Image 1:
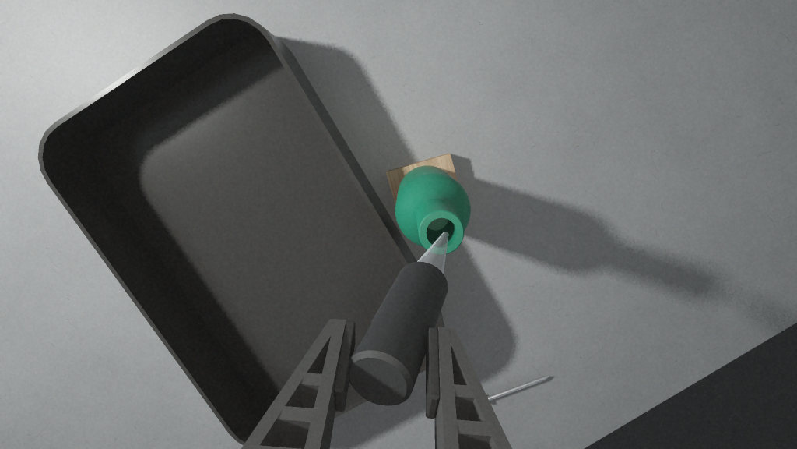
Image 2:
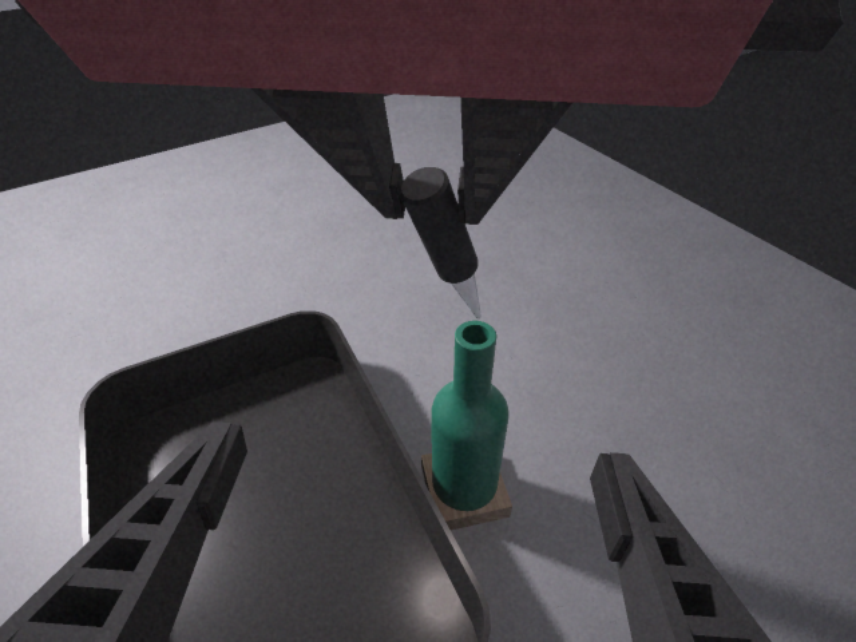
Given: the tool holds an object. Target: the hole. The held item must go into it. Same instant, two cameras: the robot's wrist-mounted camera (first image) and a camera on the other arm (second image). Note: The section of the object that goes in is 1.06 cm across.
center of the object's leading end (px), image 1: [445, 234]
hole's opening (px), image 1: [441, 232]
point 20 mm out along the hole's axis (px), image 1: [446, 245]
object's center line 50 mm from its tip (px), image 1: [406, 319]
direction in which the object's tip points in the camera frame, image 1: [0.29, -0.40, 0.87]
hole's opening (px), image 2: [475, 334]
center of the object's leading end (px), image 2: [478, 316]
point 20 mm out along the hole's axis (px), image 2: [478, 296]
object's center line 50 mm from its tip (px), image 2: [443, 233]
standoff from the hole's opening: 9 mm
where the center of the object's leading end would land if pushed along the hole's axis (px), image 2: [477, 332]
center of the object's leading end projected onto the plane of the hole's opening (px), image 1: [443, 229]
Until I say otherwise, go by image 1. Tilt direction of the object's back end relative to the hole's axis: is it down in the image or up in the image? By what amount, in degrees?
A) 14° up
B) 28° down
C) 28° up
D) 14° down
D
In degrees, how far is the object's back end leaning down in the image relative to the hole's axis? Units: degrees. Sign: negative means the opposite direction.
+14
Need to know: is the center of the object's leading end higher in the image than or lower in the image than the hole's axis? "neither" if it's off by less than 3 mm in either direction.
neither
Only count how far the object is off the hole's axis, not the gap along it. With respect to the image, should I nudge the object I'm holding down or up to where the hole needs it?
down
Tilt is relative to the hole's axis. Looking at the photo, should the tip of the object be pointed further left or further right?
It should be pointed further left.
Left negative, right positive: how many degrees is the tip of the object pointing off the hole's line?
16°
